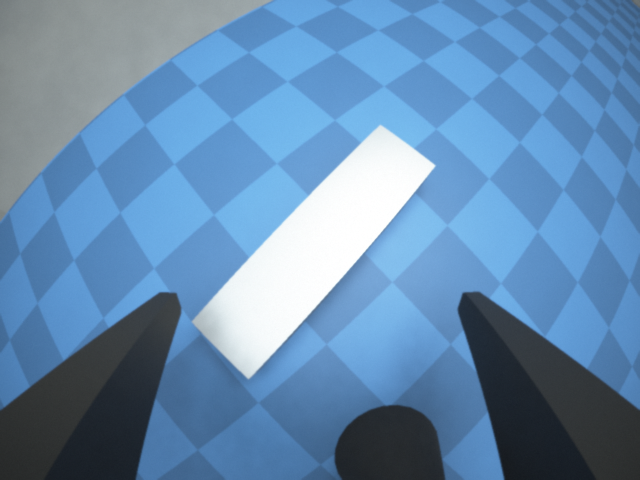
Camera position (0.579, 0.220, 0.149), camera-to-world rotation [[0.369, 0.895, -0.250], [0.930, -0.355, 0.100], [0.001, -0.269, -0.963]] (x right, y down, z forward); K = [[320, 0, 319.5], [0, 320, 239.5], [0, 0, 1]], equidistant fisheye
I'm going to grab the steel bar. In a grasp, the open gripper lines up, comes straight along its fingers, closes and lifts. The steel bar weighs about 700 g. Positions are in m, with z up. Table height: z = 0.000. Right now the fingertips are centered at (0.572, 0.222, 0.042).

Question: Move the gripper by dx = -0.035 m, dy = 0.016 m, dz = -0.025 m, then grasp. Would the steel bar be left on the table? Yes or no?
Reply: Yes

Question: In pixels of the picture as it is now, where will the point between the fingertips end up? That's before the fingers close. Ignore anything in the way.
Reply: (323, 221)
